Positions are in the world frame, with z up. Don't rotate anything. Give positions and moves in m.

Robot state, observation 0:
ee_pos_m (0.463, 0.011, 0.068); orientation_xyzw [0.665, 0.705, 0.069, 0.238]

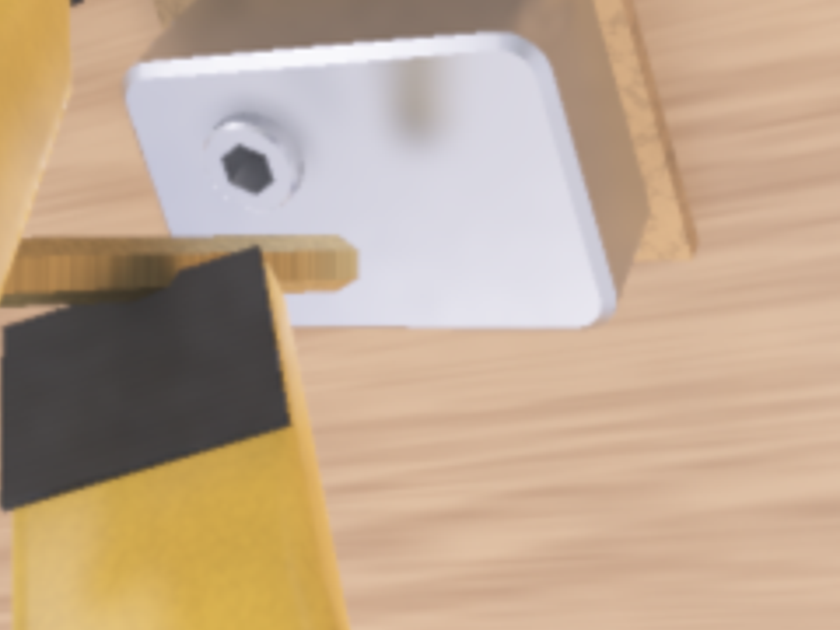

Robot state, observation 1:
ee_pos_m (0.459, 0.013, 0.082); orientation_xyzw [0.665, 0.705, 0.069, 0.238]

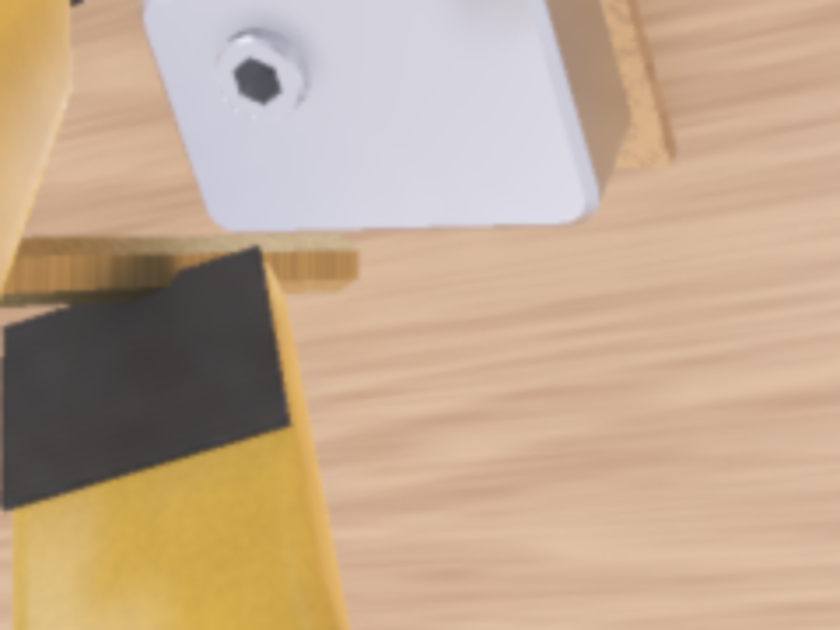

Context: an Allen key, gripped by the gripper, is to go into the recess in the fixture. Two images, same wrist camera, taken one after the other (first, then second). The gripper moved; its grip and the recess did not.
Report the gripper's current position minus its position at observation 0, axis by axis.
(-0.004, 0.002, 0.014)

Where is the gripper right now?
(0.459, 0.013, 0.082)
